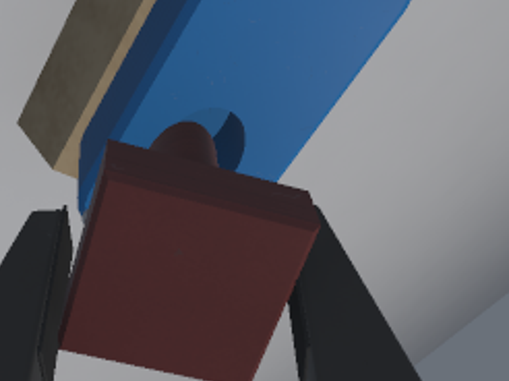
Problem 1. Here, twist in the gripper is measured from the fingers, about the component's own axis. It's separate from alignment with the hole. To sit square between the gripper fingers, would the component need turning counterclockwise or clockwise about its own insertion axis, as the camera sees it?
Counterclockwise

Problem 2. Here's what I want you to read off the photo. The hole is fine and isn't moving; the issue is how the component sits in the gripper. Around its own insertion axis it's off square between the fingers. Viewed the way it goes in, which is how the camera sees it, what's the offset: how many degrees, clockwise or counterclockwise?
18 degrees clockwise

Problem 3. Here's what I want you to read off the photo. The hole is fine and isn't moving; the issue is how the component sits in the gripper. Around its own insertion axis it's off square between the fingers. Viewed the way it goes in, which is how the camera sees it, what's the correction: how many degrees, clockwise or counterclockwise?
18 degrees counterclockwise

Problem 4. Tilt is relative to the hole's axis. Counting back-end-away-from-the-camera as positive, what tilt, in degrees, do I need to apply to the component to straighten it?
10 degrees

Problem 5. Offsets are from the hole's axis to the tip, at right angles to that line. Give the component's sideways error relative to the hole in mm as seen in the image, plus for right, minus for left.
-4.3 mm

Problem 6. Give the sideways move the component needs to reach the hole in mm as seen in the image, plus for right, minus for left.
+4.3 mm

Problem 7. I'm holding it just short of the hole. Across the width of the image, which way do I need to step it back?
To the right.

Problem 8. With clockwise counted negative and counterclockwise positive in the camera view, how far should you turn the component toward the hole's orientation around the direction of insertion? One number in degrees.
-11°

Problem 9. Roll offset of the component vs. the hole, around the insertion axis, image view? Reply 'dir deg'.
ccw 11

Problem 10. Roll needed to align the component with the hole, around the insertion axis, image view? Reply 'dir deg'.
cw 11

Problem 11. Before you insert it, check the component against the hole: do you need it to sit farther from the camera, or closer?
Farther

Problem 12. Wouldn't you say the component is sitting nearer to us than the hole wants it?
Yes
